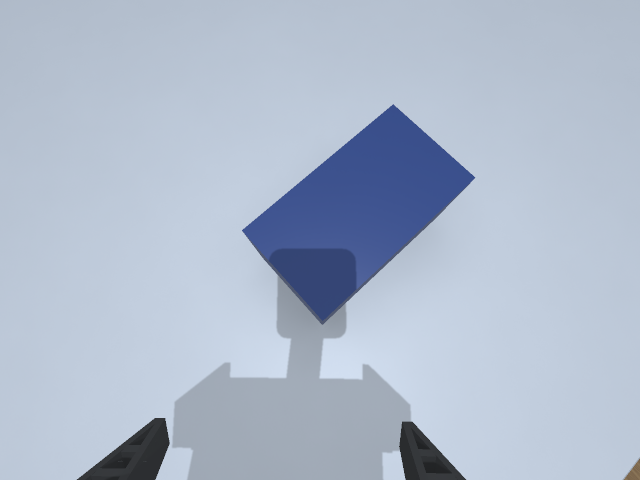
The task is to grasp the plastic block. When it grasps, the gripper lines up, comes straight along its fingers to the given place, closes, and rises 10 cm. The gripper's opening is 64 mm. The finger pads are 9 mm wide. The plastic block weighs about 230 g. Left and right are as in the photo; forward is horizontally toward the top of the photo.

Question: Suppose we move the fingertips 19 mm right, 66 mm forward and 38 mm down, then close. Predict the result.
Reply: A finger hits the plastic block on the way in.

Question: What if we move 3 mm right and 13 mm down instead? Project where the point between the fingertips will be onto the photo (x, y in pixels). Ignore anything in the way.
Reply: (299, 421)

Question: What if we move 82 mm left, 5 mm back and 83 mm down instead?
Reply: (135, 398)

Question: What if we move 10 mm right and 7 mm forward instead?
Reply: (319, 406)

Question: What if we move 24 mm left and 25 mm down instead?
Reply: (221, 413)
